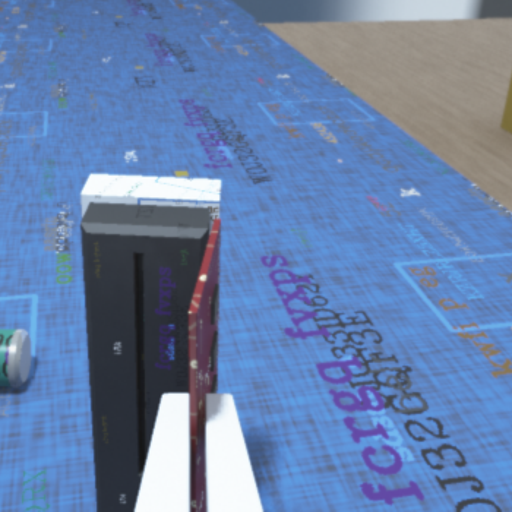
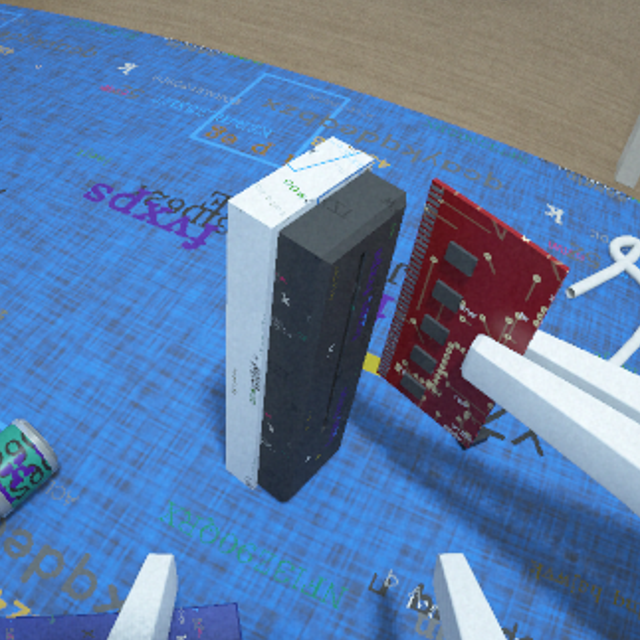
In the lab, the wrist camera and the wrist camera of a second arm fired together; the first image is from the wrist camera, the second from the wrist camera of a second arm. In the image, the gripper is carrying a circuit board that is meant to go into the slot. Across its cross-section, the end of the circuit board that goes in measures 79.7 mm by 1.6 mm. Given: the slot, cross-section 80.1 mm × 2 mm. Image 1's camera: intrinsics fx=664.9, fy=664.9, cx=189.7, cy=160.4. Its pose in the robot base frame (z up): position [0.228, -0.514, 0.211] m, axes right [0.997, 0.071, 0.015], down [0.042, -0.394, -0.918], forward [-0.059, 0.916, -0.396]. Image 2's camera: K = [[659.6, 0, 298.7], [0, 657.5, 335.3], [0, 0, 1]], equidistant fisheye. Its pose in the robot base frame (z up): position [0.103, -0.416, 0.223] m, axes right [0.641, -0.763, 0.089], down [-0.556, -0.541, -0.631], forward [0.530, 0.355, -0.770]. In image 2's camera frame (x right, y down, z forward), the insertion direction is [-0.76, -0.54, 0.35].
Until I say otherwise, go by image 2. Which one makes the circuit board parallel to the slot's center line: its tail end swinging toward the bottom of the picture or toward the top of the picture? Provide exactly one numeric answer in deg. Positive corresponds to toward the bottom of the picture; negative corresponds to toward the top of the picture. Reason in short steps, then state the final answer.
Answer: Leading end at (402, 289)
20 mm back along its center line: (457, 331)
If it were straight, that would be at (460, 327)
The difference has a component of 5.5 px toward the bottom of the picture
At about 3.63 px/mm, that's 5.5 / 3.63 = 1.5 mm
Its tail end leans asin(1.5 / 20) = 4° that way, so its leading end points toward the top of the picture
=> -4
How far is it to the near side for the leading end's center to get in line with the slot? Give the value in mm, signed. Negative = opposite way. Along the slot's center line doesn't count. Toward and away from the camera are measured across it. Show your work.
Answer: Image 2: leading end at (402, 289), slot at (341, 356)
Image 1: leading end at (215, 346), slot at (140, 373)
Let g be the gap along the axis, d the offset away from image 2's camera, and s the offset downward in image 2
s ≈ -25.2 mm
In image 2 it looks 3.3 mm out along the axis: 0.96 g + 0.29 d + 0.02 s = 3.3
In image 1 it looks 18.7 mm across the axis (right is positive): 0.76 d - 0.65 s = 18.7
Solving: g = 3.0 mm, d = 3.1 mm
=> +3.1
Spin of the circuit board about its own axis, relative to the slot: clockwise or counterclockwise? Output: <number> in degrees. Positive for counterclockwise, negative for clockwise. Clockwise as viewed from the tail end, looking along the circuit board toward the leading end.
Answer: +1
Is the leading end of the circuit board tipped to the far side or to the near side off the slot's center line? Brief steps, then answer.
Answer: If it were straight, the circuit board would be seen about 74° from end-on
It's seen about 71° from end-on
Its tail end leans 74 - 71 = 3° to the near side, so its leading end points to the far side
=> Far side
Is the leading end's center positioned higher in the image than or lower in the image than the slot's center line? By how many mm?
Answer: 25.2 mm higher
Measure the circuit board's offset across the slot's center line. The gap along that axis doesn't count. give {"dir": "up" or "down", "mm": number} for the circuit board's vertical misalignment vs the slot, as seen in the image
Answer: {"dir": "up", "mm": 25.2}
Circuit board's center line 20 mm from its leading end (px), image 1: (205, 398)
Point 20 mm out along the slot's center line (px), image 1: (130, 426)
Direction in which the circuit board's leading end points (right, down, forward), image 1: [0.16, -0.39, 0.90]
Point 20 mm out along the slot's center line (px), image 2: (398, 396)
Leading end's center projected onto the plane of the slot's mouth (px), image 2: (393, 283)
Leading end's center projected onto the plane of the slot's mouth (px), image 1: (216, 339)
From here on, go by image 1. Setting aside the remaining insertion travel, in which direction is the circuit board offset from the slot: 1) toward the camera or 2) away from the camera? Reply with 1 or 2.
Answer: 1
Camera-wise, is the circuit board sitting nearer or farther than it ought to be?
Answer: nearer
